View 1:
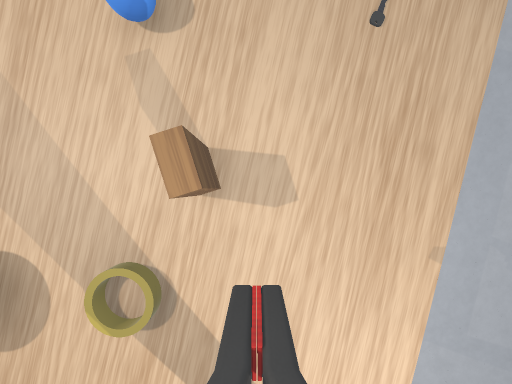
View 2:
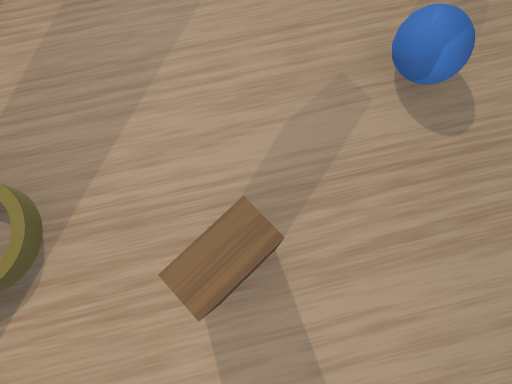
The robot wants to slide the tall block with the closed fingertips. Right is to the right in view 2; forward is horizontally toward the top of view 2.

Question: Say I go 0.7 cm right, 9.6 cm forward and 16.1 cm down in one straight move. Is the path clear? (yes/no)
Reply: no
